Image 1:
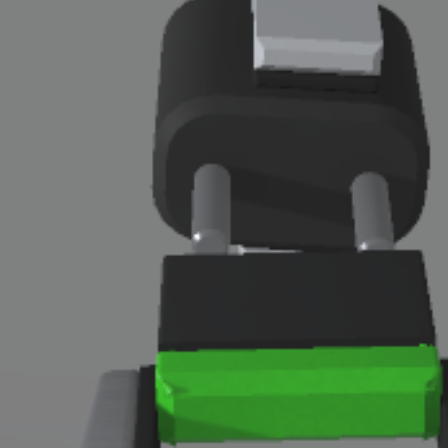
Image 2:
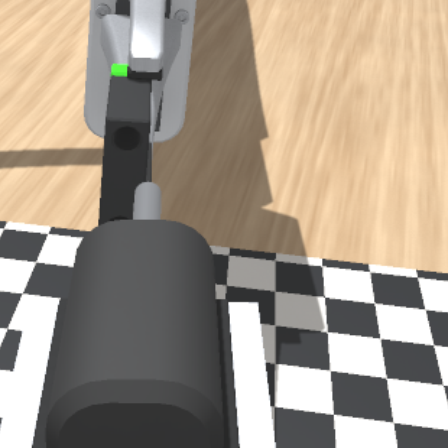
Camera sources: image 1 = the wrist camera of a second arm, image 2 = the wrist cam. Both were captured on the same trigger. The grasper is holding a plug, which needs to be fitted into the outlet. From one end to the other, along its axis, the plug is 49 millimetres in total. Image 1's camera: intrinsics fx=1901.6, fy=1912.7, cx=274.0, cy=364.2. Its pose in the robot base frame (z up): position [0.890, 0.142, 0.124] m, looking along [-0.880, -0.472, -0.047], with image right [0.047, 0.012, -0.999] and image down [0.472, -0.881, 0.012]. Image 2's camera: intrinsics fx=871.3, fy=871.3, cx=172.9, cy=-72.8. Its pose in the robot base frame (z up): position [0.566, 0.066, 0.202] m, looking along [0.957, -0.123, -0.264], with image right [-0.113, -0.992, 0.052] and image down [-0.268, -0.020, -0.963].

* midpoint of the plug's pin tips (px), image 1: (293, 252)
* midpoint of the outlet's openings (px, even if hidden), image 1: (293, 284)
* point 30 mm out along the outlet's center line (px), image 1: (286, 152)
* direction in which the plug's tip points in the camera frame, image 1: [0.01, 0.57, -0.82]
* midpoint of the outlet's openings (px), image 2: (123, 184)
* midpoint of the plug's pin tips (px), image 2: (148, 240)
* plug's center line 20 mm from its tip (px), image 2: (144, 326)
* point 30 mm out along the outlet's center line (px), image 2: (115, 297)
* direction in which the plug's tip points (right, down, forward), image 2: [0.01, -0.29, 0.96]
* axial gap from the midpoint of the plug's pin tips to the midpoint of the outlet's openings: 15.1 mm
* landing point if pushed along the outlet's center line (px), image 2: (149, 188)
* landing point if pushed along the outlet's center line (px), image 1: (297, 323)
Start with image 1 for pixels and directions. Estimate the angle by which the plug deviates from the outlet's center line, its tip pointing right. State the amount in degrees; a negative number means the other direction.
-0.3
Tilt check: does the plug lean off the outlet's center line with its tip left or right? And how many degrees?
0.3° left
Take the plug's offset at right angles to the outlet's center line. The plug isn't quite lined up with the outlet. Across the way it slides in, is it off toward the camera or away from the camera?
away
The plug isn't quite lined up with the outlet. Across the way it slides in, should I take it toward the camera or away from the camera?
toward
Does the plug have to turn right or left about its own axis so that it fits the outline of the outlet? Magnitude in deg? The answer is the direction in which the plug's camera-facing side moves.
4.8° left
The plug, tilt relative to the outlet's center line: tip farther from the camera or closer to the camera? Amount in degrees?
1.2° farther
